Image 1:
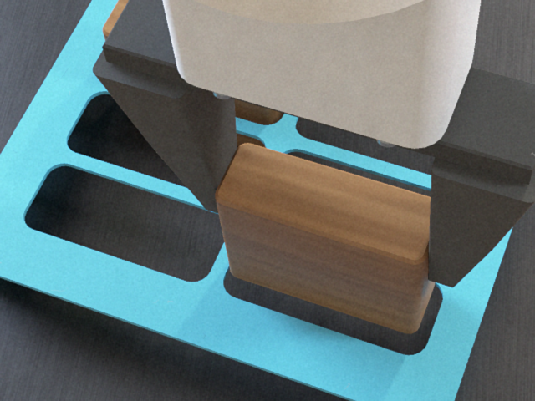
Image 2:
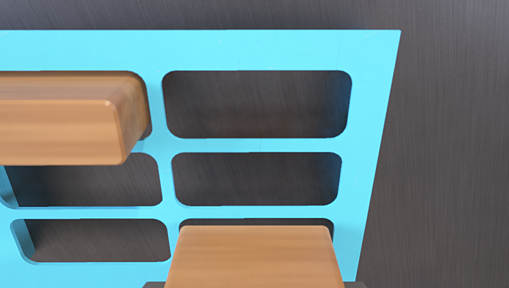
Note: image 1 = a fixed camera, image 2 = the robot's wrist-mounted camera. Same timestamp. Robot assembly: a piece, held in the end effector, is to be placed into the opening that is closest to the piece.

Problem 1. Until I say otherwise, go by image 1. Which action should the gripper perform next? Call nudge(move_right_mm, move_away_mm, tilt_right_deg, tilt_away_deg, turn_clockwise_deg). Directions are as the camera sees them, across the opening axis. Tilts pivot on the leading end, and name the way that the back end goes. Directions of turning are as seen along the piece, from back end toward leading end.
nudge(0.0, -2.0, 0, 0, 0)
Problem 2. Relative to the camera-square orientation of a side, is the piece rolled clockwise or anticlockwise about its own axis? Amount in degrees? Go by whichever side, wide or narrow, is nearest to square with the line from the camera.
Clockwise, 22.5 degrees
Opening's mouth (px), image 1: (332, 288)
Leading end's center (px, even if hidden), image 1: (331, 276)
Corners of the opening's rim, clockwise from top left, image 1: (249, 221), (448, 285), (421, 360), (217, 291)
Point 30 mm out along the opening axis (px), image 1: (330, 233)
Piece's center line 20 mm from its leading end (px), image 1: (329, 240)
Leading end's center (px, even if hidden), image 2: (254, 243)
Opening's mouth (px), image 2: (256, 242)
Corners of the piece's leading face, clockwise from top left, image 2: (182, 225), (326, 225), (322, 260), (186, 260)
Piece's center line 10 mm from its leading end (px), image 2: (254, 265)
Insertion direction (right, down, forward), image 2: [-0.01, -0.46, 0.89]
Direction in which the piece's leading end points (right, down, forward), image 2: [0.00, -0.46, 0.89]
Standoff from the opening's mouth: 2.9 mm
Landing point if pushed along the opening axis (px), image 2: (254, 238)
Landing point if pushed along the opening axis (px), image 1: (331, 281)
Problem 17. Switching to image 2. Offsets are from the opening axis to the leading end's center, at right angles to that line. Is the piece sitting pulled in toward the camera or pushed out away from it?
Pulled in toward the camera, 1.9 mm.
